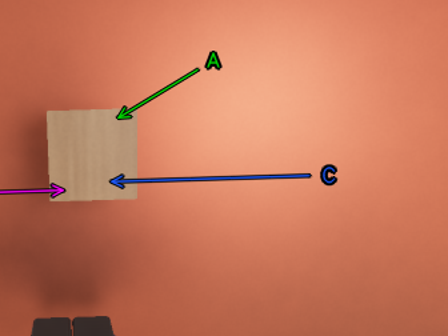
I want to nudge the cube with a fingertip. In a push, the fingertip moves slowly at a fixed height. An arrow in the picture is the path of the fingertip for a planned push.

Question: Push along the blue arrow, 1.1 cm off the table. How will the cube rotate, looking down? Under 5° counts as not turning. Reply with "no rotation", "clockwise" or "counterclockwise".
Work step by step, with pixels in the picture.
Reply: The push goes from (309, 175) to (111, 181).
In the picture, it goes mostly left.
The center of mass is at (90, 154).
The push's line passes below the center of mass.
Pushing left, below the center of mass, turns it clockwise.
Answer: clockwise
